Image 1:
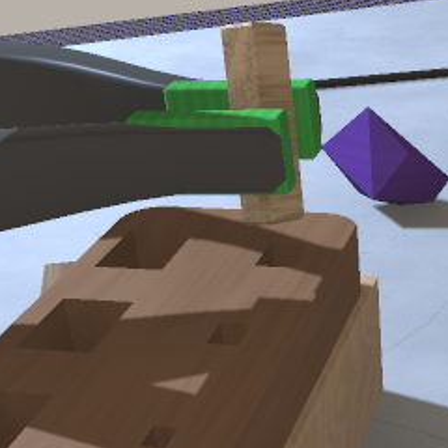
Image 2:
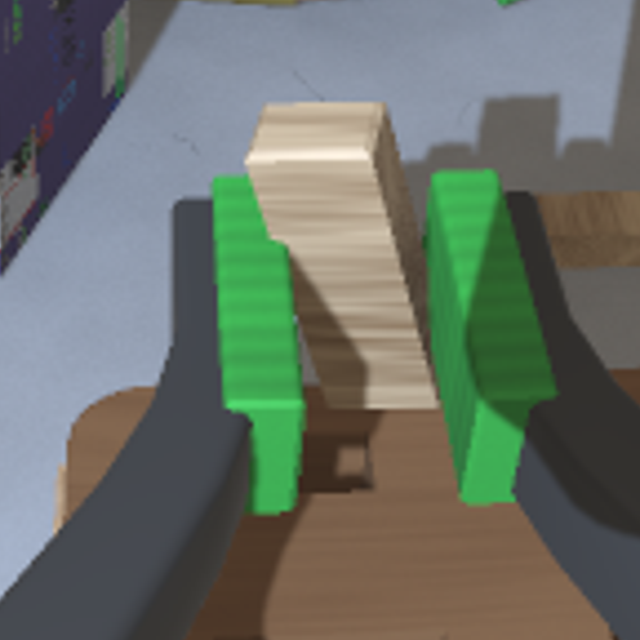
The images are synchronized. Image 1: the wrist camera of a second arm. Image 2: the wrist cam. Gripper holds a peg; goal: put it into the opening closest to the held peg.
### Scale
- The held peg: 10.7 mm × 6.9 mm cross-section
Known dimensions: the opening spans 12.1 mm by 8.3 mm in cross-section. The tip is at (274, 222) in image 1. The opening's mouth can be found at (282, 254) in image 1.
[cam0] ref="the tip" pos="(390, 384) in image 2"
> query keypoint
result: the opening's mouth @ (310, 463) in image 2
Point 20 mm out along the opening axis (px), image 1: (273, 157)
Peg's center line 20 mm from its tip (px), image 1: (262, 113)
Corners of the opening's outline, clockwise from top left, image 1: (271, 242), (310, 244), (294, 267), (254, 265)
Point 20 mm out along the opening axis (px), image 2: (324, 318)
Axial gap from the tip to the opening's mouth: 9.7 mm
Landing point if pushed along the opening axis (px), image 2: (381, 451)
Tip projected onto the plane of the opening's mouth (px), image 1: (279, 269)
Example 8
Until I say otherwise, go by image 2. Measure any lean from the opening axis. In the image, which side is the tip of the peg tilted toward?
Right
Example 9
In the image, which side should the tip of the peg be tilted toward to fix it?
Left
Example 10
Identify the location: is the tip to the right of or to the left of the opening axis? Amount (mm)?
6.8 mm right
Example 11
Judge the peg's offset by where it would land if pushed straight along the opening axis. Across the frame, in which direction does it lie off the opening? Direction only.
right
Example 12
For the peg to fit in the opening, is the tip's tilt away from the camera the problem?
Yes
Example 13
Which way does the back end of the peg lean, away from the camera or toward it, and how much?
Toward the camera, 9 degrees.
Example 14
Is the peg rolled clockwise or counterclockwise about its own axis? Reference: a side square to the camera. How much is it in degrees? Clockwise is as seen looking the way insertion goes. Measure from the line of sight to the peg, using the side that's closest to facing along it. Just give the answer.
22° clockwise
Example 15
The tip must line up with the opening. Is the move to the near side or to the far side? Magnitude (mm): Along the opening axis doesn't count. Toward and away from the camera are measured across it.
2.5 mm to the near side
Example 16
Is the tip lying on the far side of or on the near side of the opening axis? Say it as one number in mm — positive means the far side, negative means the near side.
2.5
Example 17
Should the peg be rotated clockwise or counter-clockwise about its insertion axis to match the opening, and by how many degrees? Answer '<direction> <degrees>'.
counter-clockwise 17
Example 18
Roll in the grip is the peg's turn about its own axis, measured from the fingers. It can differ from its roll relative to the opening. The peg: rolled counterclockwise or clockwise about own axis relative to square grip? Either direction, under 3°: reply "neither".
Clockwise
